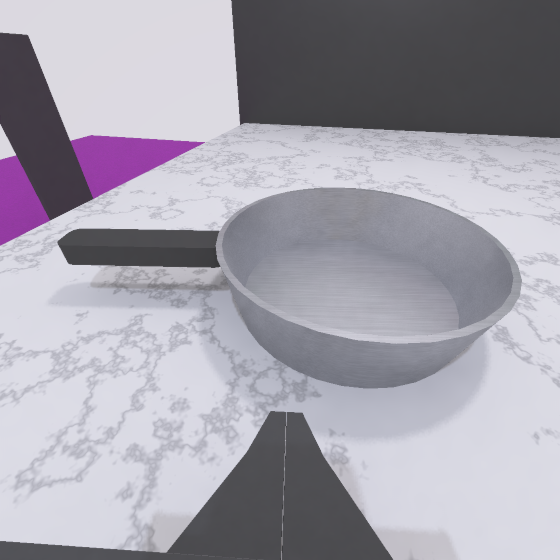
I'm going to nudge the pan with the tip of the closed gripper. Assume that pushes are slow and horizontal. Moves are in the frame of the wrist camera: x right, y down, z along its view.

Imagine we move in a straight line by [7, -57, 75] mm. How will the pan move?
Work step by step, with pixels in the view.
The push goes from [286, 420] to [294, 276].
In the view, it goes mostly up.
The center of mass is at [339, 276].
The push's line passes left of the center of mass.
Pushing up, left of the center of mass, turns it clockwise.
Answer: It slides, and turns clockwise by about 20° (seen from above).
